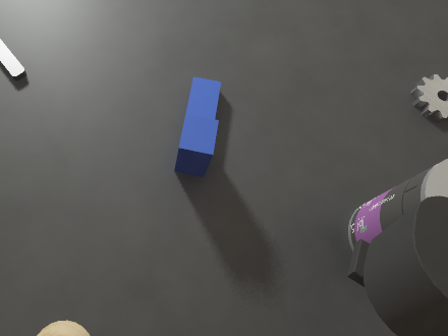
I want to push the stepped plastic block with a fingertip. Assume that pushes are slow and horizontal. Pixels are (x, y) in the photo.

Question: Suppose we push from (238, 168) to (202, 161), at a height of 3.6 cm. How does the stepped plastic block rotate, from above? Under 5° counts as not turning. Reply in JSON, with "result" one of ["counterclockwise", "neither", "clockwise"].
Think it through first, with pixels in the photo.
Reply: In the photo, it goes mostly left.
The center of mass is at (197, 133). Projected to the push's height, it's at (199, 126).
The push's line passes below the center of mass.
Pushing left, below the center of mass, turns it clockwise.
Answer: {"result": "clockwise"}
